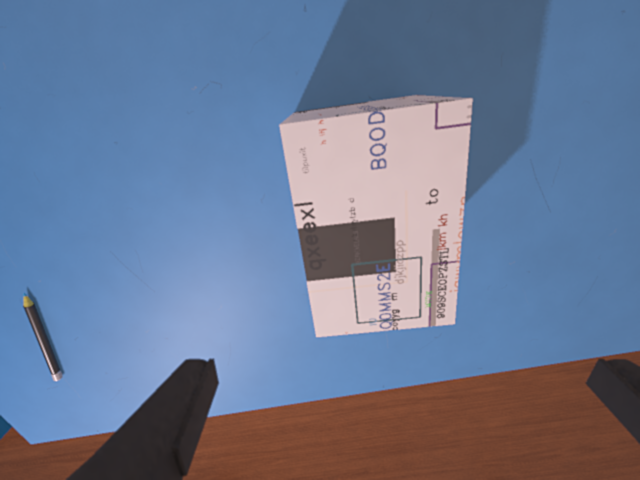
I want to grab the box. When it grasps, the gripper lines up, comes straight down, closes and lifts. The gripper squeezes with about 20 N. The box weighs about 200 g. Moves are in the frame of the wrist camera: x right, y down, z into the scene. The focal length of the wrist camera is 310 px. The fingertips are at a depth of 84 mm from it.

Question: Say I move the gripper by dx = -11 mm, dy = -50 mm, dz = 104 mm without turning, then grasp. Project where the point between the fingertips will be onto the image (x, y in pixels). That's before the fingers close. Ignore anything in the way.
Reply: (338, 215)

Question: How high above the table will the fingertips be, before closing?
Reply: 49 mm

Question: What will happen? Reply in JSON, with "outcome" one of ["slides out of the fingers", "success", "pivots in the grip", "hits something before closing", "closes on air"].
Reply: {"outcome": "hits something before closing"}

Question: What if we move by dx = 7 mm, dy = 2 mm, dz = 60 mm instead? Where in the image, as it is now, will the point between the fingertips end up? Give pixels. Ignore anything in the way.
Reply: (383, 319)

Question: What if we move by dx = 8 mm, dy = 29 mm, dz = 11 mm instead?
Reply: (420, 449)

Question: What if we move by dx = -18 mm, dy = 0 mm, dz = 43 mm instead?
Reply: (330, 326)

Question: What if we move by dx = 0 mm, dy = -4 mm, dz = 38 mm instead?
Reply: (377, 318)
